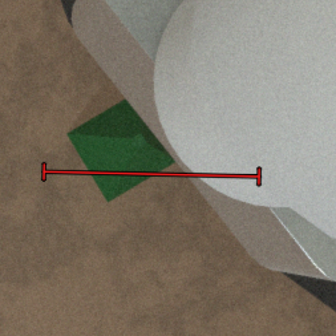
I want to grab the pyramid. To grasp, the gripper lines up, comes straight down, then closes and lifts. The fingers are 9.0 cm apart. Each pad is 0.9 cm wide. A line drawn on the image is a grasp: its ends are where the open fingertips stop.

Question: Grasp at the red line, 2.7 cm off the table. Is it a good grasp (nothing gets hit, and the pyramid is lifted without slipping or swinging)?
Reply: No.
